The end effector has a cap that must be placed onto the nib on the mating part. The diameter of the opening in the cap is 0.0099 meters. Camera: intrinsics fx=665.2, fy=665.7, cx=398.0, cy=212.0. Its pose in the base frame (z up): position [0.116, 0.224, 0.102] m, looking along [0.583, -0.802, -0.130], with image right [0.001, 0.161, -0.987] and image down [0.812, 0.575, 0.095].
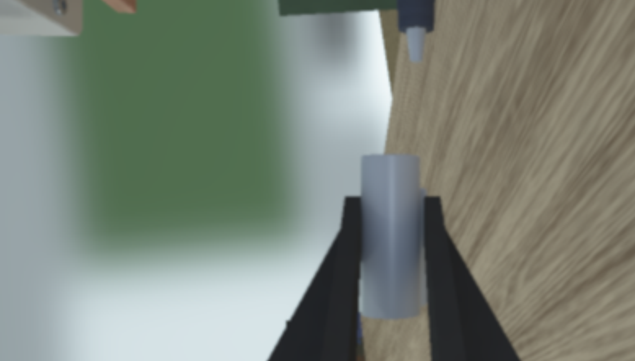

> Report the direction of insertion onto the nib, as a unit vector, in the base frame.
[-0.82, -0.56, -0.09]
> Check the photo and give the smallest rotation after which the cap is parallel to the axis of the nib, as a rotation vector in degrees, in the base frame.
[0, 0, 0]
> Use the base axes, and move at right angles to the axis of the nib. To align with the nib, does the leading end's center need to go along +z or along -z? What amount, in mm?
6 mm -z
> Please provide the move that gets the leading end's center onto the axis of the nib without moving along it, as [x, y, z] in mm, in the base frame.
[1.0, -0.5, -6.0]
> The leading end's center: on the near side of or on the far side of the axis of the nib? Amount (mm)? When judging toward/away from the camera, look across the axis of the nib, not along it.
2 mm to the near side
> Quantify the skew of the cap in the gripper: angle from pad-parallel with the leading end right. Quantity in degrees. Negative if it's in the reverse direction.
0
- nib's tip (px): (416, 61)
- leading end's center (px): (390, 156)
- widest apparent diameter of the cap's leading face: 59 px
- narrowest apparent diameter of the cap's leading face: 4 px
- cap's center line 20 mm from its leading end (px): (390, 247)
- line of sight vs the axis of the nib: 78°
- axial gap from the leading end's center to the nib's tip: 21 mm
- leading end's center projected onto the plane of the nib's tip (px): (390, 59)
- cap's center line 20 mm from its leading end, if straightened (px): (391, 247)
